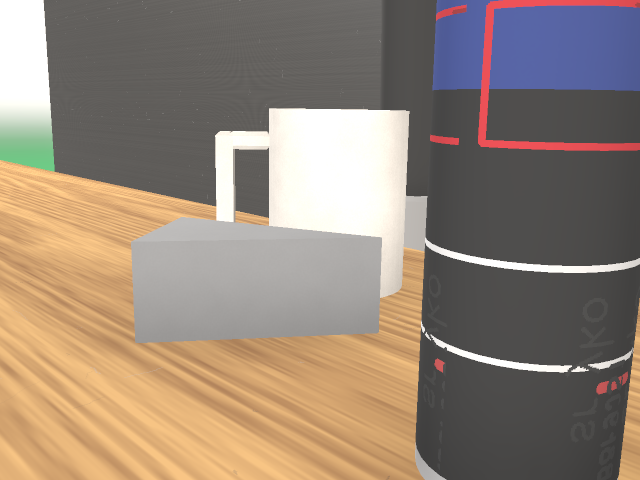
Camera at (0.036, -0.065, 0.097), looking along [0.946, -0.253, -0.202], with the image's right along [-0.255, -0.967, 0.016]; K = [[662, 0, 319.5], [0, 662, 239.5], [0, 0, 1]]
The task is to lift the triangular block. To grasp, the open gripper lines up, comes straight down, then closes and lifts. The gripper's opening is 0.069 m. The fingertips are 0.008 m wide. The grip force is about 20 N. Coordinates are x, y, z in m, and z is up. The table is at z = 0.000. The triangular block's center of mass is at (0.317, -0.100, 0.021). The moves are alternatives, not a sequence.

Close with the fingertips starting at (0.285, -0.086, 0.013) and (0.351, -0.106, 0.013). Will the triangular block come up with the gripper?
Yes.

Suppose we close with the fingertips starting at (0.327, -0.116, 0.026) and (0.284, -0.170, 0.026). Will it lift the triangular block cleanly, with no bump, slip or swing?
No

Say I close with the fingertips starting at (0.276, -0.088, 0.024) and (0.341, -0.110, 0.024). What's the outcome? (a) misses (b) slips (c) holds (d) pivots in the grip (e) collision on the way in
c

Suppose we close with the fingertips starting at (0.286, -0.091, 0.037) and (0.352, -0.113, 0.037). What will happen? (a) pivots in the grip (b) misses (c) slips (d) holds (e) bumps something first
d
